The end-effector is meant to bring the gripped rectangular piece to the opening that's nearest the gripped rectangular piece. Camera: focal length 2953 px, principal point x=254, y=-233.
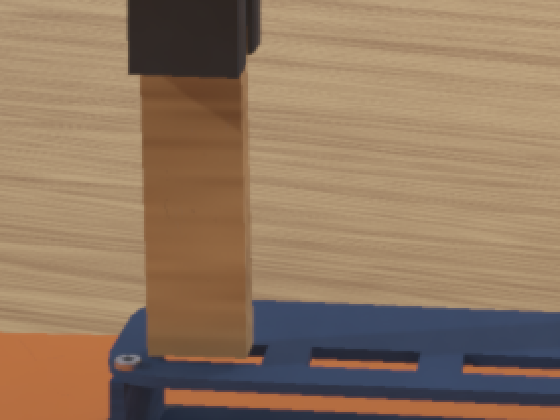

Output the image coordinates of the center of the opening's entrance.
x=210, y=351
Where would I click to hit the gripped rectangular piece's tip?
x=200, y=348
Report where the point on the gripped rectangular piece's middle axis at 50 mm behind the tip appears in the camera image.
x=195, y=105
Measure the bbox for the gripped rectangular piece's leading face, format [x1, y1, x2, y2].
[147, 338, 253, 358]
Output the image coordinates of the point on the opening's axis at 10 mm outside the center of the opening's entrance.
x=210, y=303
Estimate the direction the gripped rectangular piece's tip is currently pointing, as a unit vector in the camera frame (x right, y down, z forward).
[0.02, 0.99, 0.16]
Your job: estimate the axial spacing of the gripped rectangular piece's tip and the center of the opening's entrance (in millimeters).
1.8 mm
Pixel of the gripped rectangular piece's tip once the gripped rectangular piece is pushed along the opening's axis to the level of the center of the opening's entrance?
x=200, y=357
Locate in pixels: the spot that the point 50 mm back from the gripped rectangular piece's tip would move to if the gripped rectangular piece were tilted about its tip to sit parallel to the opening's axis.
x=199, y=103
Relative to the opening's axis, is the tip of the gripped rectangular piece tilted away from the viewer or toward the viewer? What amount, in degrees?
Away, 2°
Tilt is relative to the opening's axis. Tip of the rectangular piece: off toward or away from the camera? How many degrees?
Away, 2°
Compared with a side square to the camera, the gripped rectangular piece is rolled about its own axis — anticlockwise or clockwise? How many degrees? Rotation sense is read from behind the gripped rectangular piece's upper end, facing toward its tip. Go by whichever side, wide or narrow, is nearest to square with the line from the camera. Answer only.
Clockwise, 10°
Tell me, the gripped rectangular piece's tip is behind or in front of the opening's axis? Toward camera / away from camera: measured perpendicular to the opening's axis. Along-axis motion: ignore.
In front
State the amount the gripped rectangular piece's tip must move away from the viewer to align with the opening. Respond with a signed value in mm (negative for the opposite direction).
3.3
